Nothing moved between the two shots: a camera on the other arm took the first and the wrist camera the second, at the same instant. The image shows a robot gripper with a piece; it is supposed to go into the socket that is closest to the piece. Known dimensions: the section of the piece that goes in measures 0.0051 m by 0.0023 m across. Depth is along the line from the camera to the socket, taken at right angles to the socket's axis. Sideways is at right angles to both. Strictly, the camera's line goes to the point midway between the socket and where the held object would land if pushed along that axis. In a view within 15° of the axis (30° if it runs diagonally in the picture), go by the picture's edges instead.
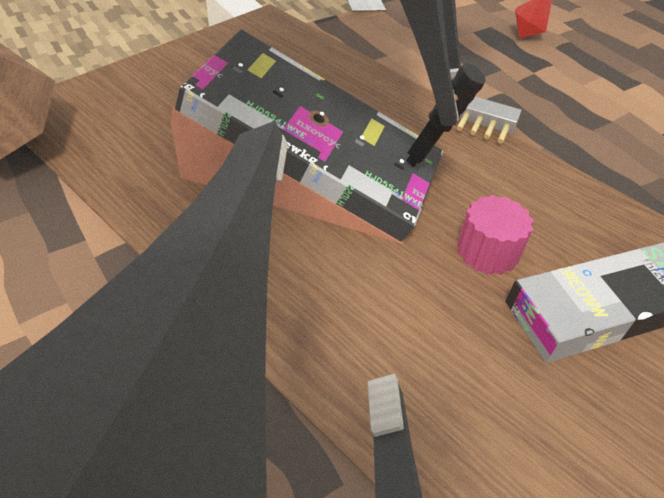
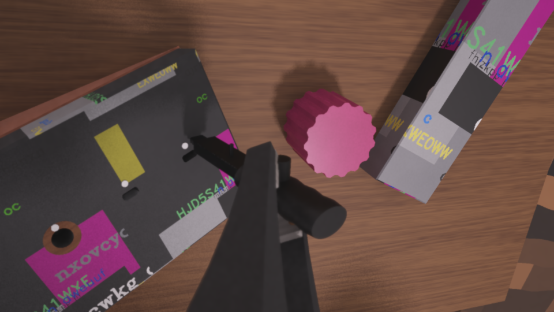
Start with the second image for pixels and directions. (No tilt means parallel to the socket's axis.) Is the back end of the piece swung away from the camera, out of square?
Yes

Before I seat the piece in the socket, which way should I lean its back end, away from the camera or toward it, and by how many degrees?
Toward the camera, by 5 degrees.

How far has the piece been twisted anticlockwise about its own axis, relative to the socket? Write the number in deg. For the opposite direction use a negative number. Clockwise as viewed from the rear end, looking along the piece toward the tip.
-20

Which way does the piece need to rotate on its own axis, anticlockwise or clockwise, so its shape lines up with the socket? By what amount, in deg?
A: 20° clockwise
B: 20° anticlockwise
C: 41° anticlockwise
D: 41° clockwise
B

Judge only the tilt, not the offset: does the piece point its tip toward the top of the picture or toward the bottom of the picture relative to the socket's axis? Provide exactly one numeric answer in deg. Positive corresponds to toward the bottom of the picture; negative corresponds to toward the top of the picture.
-7

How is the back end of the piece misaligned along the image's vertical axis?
Tilted down

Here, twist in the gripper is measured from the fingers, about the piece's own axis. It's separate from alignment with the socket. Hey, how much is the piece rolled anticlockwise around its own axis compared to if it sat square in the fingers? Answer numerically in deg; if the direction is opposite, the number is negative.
-24

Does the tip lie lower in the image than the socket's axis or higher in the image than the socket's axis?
higher

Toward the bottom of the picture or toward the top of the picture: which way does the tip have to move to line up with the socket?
down
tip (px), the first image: [410, 162]
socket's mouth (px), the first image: [399, 166]
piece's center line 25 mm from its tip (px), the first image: [433, 131]
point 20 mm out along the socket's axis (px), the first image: [419, 138]
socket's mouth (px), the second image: [189, 155]
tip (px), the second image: [196, 139]
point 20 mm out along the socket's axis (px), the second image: [219, 169]
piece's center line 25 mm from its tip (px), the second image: [238, 165]
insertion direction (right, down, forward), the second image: [-0.61, -0.20, 0.77]
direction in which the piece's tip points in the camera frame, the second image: [-0.62, -0.34, 0.71]
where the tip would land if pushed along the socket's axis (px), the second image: [194, 138]
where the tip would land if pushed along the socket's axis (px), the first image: [409, 165]

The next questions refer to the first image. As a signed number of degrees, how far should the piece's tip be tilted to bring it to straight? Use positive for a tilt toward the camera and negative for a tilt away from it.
+9°

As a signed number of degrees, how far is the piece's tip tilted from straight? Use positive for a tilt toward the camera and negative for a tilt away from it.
-9°

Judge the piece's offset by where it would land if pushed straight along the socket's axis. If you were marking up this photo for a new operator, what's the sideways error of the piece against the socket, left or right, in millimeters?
Right, 3.5 mm

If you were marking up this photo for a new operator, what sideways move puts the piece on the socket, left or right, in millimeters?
Left, 3.5 mm
